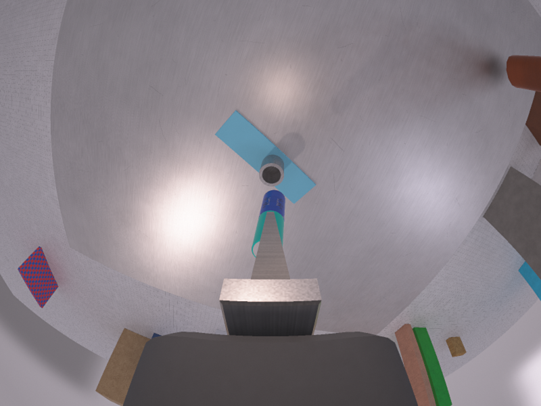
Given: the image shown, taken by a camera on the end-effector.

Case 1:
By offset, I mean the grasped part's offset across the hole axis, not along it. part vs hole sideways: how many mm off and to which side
5.1 mm, right
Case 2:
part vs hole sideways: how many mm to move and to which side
5.1 mm, left
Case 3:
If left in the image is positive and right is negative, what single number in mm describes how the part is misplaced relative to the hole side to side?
-5.1 mm
